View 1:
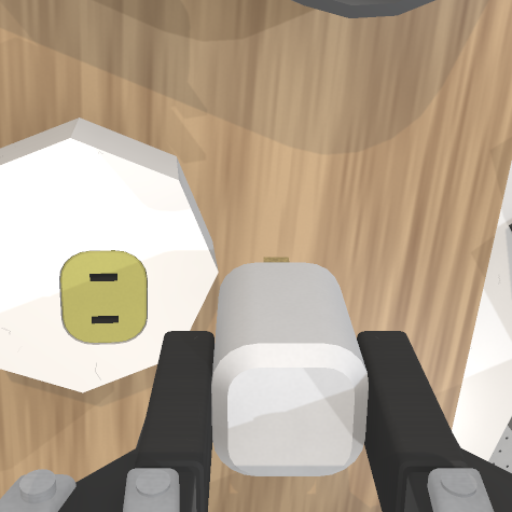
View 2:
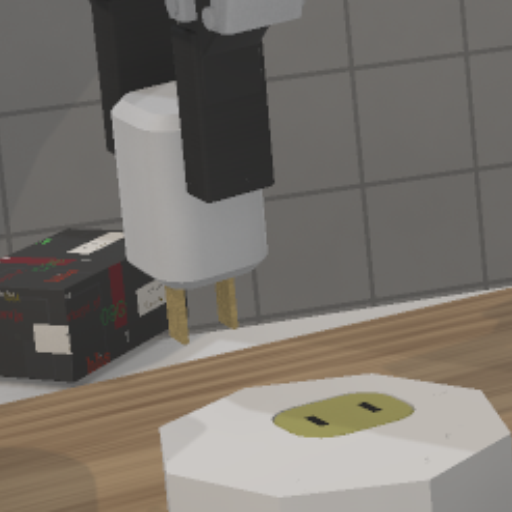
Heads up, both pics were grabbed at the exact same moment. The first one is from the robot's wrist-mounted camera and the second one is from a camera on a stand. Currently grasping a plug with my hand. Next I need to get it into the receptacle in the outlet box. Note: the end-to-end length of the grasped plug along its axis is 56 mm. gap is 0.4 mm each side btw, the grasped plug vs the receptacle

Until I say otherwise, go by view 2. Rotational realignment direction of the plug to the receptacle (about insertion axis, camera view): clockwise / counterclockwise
clockwise
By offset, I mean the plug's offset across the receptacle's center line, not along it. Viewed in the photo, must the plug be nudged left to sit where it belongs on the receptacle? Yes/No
No
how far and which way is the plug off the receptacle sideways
28.0 mm left
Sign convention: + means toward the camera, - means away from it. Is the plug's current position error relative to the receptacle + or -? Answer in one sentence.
The error is -.
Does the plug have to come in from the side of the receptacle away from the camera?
Yes
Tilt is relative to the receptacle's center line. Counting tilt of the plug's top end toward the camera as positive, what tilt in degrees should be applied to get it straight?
-8°
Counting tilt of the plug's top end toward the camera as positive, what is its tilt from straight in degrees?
8°
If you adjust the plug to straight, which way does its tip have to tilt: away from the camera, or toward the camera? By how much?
Toward the camera, 8 degrees
